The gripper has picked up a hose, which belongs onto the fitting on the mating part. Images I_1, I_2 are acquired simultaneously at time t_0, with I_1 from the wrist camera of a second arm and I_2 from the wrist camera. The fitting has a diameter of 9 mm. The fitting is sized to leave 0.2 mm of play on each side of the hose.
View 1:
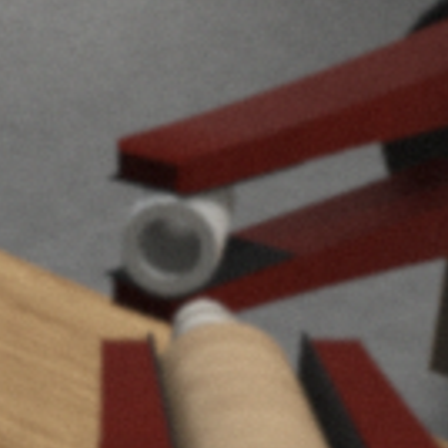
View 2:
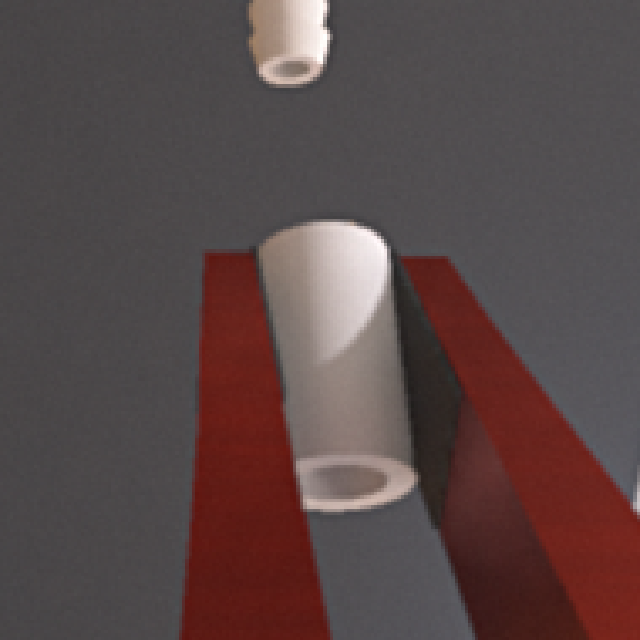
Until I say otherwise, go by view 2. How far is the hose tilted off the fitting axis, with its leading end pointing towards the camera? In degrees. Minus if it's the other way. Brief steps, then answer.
If it were straight, the hose would be seen about 71° from end-on
It's seen about 58° from end-on
Its tail end leans 71 - 58 = 13° towards the camera, so its leading end points away from the camera
Final answer: -13

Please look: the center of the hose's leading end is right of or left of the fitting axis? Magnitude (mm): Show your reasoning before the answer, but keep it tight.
Leading end at (320, 257), fitting at (290, 69)
Gap along the axis ≈ 22.0 mm
Pushed straight on, it lands at (308, 78)
Its miss has a component of 17.7 px right
Scale that way ≈ 8.77 px/mm
Offset = 17.7 / 8.77 = 2.0 mm
Final answer: right, 2.0 mm

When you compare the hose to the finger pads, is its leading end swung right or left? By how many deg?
left, 1°

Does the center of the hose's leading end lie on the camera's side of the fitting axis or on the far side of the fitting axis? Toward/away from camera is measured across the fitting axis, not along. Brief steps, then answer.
View 2: leading end at (320, 257), fitting at (290, 69)
View 1: leading end at (168, 248), fitting at (201, 327)
Let g be the gap along the axis, d the offset away from view 2's camera, and s the offset to the right in view 2
s ≈ 2.0 mm
In view 2 it looks 20.7 mm out along the axis: 0.88 g + 0.47 d = 20.7
In view 1 it looks -1.2 mm across the axis (right is positive): -0.87 d + 0.49 s = -1.2
Solving: g = 22.2 mm, d = 2.5 mm
Final answer: far side
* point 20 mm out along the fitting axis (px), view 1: (184, 269)
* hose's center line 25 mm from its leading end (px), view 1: (190, 200)
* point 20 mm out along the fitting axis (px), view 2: (300, 233)
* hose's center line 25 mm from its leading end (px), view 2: (339, 470)
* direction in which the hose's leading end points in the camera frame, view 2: [0.01, -0.85, 0.53]
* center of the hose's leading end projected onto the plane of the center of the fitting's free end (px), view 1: (186, 309)

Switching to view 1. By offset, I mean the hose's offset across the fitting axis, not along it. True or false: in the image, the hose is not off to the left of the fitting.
False

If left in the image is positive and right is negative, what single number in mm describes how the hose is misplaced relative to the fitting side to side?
+1.3 mm
